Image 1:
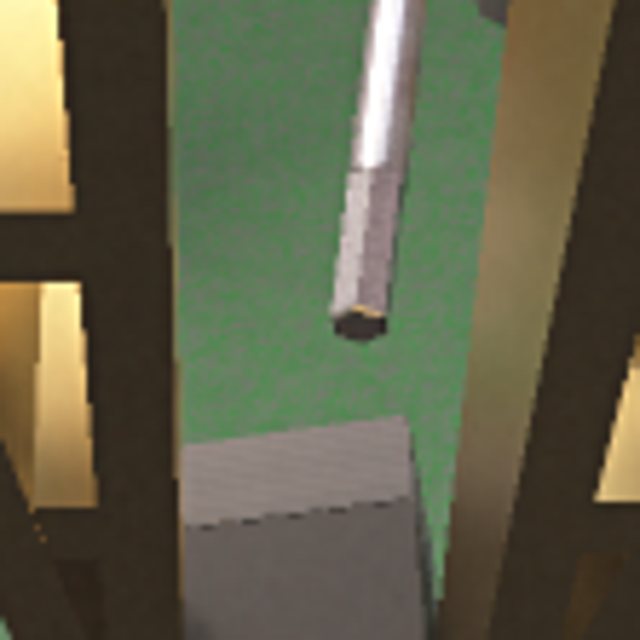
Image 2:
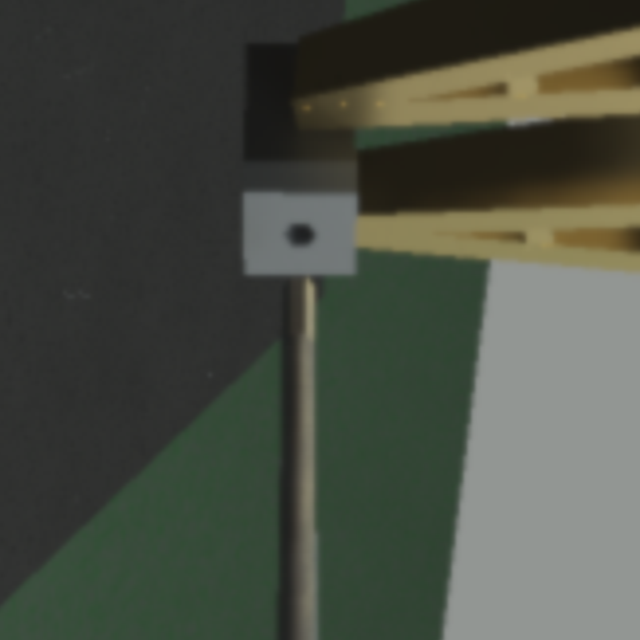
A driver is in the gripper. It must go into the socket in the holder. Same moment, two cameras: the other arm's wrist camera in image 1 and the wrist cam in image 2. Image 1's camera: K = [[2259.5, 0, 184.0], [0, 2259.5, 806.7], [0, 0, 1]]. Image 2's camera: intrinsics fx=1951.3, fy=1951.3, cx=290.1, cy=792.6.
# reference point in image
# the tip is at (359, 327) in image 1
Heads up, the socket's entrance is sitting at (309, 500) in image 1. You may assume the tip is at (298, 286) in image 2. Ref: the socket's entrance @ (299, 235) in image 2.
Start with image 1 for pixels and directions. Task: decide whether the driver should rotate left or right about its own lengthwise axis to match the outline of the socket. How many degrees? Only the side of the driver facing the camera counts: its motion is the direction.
Hard to tell from this view: probably between 16 deg left and 14 deg right. I'd look again from closer, or from another side.

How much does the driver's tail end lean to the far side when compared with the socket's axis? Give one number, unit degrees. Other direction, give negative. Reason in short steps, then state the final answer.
Tip at (359, 327)
10 mm back along its center line: (376, 184)
If it were straight, that would be at (349, 186)
The difference has a component of 1.4 px to the near side
At about 12.84 px/mm, that's 1.4 / 12.84 = 0.1 mm
Its tail end leans asin(0.1 / 10) = 1° that way, so its tip points to the far side
Answer: -1

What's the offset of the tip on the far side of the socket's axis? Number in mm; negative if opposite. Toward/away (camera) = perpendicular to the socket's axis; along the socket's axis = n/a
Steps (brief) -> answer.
Image 1: tip at (359, 327), socket at (309, 500)
Image 2: tip at (298, 286), socket at (299, 235)
Let g be the gap along the axis, d the offset away from image 1's camera, and s the offset to the right in image 1
s ≈ 3.1 mm
In image 1 it looks 9.0 mm out along the axis: 0.81 g - 0.58 d + 0.01 s = 9.0
In image 2 it looks -0.2 mm across the axis (right is positive): -0.99 d - 0.1 s = -0.2
Solving: g = 11.0 mm, d = -0.1 mm
Answer: -0.1

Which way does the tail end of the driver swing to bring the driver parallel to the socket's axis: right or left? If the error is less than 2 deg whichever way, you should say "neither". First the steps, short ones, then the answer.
Tip at (359, 327)
10 mm back along its center line: (376, 184)
If it were straight, that would be at (349, 186)
The difference has a component of 27.3 px right
At about 18.17 px/mm, that's 27.3 / 18.17 = 1.5 mm
Its tail end leans asin(1.5 / 10) = 9° that way, so its tip points left
Answer: Left

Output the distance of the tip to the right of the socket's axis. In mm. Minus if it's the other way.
3.1

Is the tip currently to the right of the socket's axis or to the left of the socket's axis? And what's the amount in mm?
Right, 3.1 mm
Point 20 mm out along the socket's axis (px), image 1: (293, 205)
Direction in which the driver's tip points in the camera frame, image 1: [-0.13, 0.89, -0.44]
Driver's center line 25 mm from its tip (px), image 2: (297, 446)
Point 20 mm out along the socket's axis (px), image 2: (299, 374)
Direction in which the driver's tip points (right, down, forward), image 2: [0.01, -0.76, 0.64]
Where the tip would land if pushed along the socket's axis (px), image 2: (298, 212)
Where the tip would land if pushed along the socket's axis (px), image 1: (370, 494)
